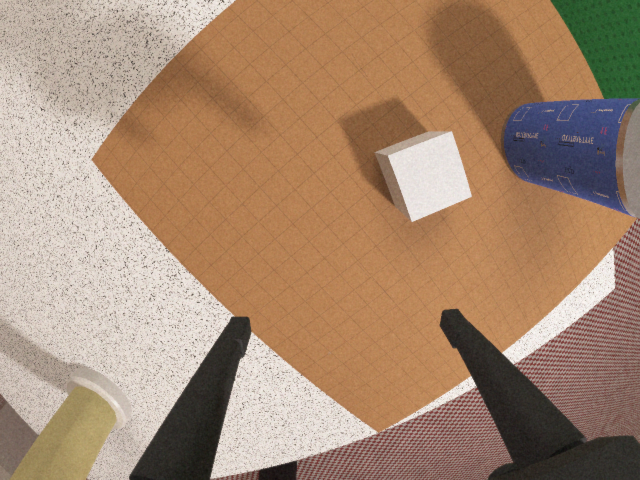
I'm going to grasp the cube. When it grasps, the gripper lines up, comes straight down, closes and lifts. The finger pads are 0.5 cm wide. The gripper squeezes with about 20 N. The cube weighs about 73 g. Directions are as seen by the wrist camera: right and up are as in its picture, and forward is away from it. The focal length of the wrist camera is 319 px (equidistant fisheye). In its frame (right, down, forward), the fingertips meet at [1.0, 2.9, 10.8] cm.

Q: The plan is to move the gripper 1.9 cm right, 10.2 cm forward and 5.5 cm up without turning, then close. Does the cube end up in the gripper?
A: No.
